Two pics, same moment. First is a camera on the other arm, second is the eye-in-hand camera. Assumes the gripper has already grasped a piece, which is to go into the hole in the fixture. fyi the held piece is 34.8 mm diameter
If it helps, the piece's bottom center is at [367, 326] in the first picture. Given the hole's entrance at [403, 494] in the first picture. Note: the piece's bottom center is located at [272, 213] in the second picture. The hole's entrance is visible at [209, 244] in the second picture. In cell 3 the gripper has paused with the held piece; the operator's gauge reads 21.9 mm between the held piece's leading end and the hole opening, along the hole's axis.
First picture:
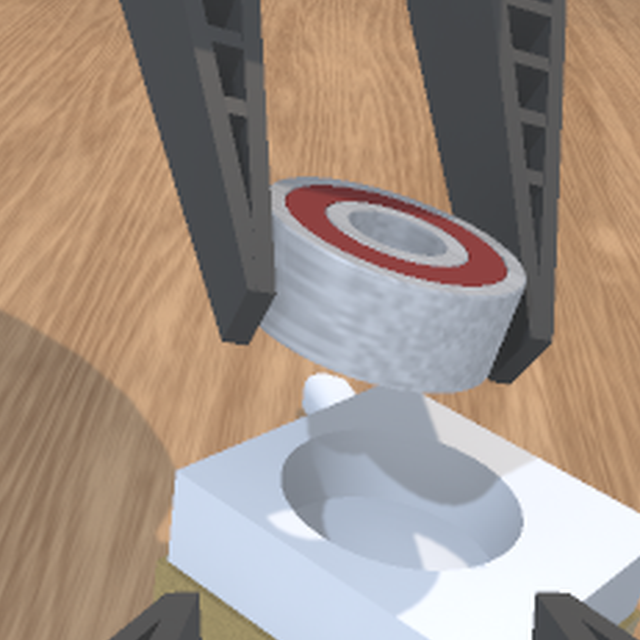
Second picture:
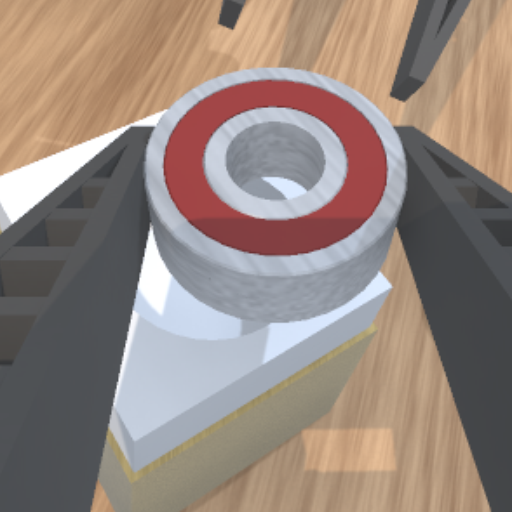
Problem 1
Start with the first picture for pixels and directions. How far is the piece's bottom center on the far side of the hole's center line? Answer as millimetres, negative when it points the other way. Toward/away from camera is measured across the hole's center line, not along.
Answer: 3.7
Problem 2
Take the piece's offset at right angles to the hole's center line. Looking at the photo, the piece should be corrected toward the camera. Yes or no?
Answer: Yes
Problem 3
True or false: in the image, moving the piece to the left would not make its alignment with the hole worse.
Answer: False
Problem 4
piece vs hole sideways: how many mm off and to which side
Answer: 10.1 mm, left
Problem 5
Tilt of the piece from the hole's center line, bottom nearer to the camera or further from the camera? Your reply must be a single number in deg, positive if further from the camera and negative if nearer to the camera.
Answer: -3.0
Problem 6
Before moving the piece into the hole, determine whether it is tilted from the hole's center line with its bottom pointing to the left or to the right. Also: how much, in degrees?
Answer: Left, 6.1 deg
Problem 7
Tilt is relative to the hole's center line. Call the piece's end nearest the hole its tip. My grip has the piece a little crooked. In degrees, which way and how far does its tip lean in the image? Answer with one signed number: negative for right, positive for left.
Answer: 6.1°
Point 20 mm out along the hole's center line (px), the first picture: [435, 368]
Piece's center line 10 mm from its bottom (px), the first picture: [391, 254]
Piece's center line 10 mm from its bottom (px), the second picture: [274, 172]
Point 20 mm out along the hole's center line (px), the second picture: [219, 176]
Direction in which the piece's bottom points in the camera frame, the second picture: [0.00, 0.61, 0.79]
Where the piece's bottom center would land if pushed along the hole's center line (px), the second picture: [253, 285]
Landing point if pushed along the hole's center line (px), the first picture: [338, 465]
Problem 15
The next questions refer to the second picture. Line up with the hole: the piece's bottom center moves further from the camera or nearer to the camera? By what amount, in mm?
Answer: Further, 6.2 mm
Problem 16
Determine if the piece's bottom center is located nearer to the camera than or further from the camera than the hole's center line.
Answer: Nearer
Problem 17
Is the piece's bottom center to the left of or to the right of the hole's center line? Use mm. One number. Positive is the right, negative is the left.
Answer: 8.8
